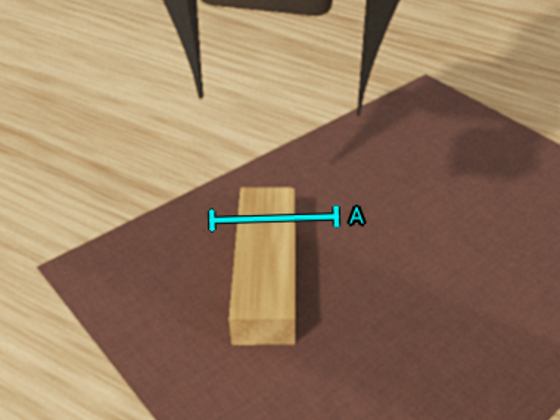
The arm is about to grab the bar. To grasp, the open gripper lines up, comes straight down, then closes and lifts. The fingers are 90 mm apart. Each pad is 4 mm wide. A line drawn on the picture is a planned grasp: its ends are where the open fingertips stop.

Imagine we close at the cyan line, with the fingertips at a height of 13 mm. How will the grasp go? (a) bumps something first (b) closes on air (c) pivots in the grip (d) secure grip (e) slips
d
